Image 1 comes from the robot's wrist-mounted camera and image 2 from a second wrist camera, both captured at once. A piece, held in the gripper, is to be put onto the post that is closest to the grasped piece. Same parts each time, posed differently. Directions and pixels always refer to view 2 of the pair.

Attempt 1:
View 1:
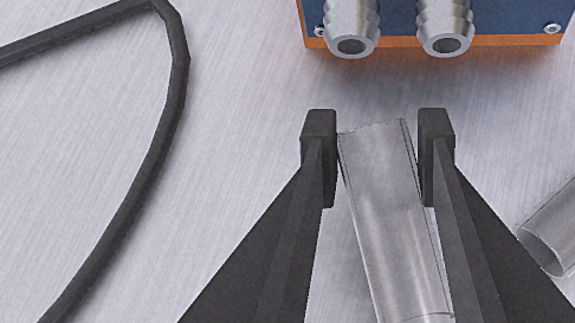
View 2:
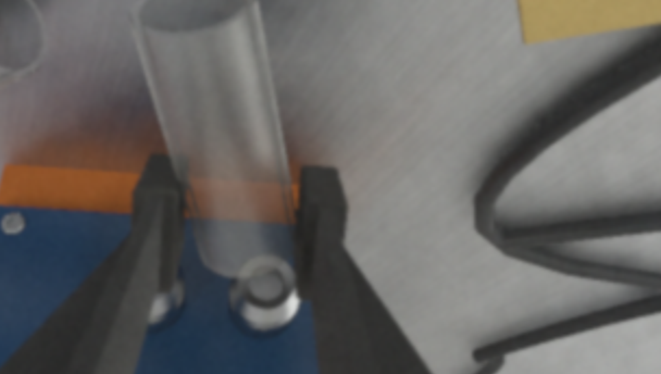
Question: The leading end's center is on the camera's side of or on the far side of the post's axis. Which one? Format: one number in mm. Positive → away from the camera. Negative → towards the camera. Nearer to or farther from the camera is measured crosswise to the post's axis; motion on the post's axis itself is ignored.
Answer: -1.1
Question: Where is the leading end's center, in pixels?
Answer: (249, 240)

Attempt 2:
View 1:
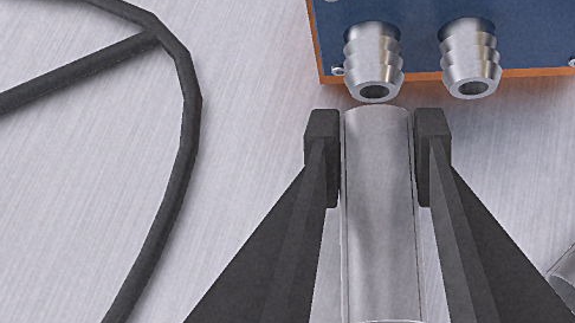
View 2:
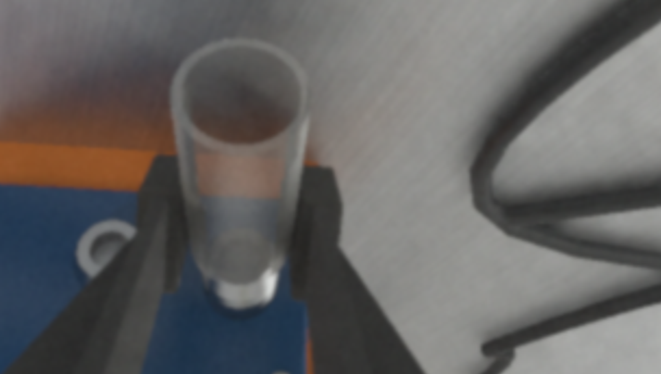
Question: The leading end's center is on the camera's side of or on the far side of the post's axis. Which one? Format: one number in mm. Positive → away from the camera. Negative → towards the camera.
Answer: 0.0
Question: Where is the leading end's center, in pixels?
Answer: (240, 239)

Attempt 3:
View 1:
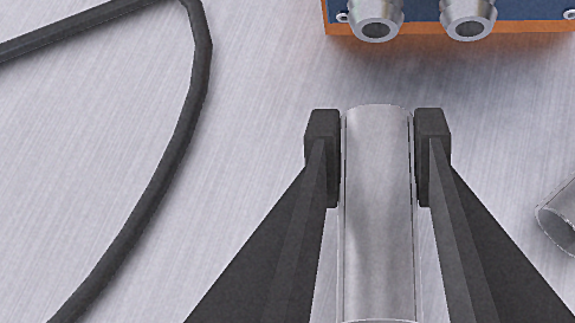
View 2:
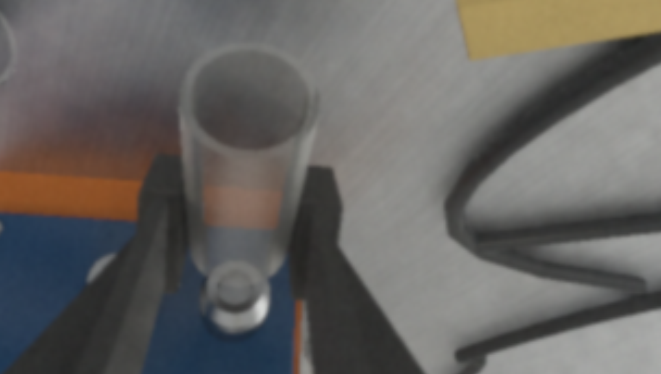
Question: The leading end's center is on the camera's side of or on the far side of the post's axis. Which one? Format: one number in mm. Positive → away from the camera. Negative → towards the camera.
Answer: 0.0
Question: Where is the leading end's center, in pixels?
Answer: (239, 239)

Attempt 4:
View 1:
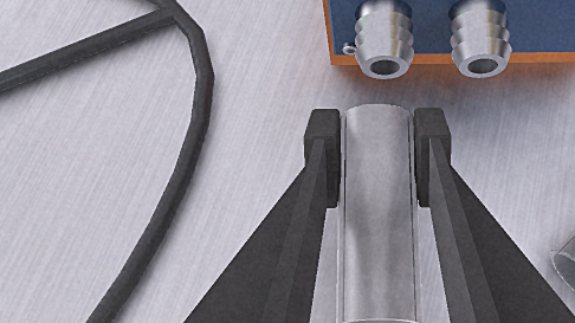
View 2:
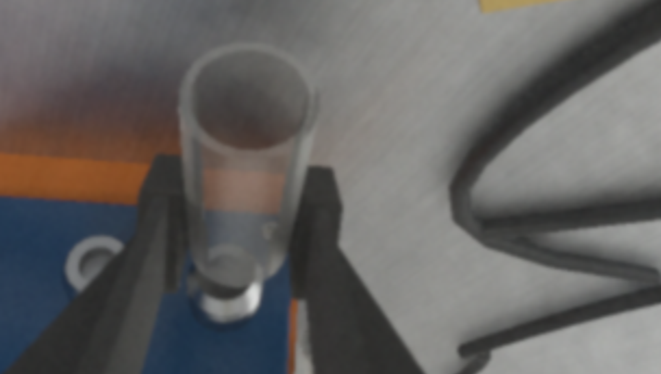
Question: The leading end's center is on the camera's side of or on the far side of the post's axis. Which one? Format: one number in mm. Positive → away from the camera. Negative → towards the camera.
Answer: 1.3
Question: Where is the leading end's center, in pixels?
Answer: (239, 239)

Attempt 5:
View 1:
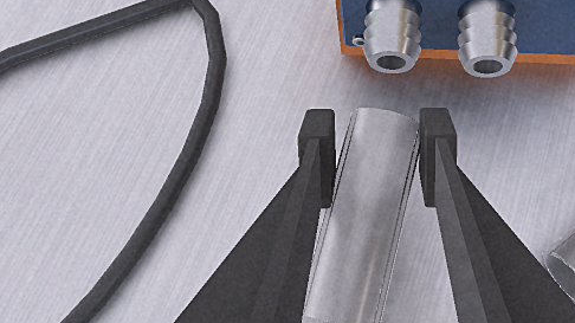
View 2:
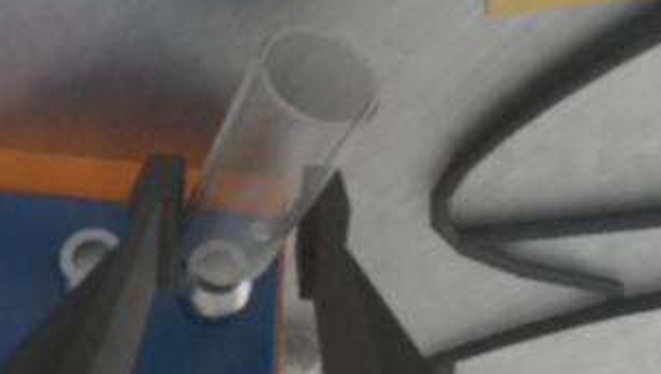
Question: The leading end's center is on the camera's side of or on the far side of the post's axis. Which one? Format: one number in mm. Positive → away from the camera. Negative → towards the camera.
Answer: -1.8
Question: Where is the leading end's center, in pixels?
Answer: (225, 239)
